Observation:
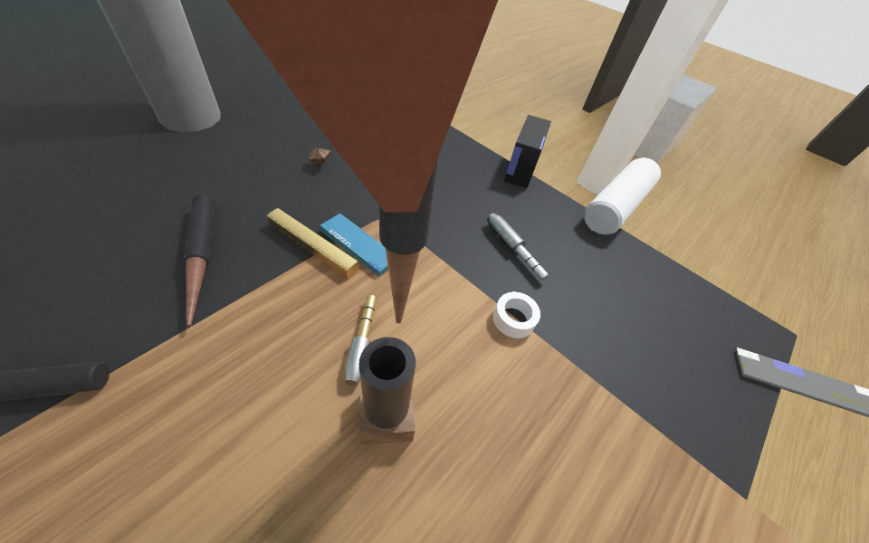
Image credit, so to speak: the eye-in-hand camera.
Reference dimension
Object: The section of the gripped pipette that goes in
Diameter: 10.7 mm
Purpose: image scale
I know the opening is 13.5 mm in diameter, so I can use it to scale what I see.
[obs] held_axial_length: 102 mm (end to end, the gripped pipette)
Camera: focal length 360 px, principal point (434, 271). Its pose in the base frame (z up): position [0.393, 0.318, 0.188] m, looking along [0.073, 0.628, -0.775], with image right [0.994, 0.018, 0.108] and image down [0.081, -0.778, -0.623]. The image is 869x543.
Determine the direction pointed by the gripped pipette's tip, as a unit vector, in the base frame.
[0.00, 0.01, -1.00]
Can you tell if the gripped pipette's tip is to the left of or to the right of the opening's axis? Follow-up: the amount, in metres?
0.0035 m right
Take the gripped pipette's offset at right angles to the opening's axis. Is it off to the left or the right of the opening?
right
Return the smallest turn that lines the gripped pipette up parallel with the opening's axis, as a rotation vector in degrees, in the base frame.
[0, 0, 0]
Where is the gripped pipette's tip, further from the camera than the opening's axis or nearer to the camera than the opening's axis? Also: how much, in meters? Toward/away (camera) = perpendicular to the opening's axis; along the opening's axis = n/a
0.0131 m further
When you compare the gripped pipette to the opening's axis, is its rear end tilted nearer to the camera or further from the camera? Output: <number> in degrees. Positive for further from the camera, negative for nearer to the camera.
-0.3
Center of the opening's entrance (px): (387, 362)
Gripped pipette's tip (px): (398, 321)
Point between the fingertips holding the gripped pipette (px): (405, 174)
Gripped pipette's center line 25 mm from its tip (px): (401, 281)
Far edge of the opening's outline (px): (388, 345)
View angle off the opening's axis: 24.5°
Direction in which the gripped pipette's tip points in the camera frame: [-0.11, 0.62, 0.78]
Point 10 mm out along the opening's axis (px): (387, 349)
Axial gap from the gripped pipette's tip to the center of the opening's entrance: 0.0072 m
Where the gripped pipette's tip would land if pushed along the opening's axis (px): (398, 330)
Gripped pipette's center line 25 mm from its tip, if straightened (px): (401, 280)
